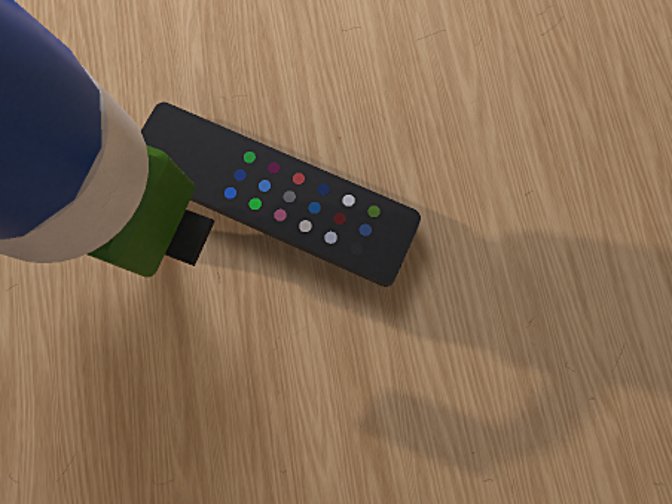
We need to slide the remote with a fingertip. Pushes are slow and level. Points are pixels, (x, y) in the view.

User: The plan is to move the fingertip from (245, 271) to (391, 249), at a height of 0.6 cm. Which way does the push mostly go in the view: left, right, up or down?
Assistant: right

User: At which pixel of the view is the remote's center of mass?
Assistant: (273, 193)

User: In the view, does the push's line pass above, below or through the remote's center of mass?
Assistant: Below it

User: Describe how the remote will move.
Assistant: It slides, and turns counterclockwise by about 15° (seen from above).
